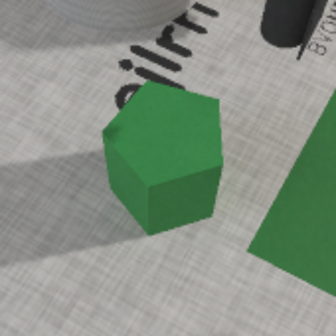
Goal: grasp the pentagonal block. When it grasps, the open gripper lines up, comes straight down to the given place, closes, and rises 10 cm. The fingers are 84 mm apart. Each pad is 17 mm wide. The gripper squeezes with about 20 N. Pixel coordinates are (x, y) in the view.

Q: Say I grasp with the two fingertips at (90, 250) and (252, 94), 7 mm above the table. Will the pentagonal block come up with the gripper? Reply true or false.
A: true
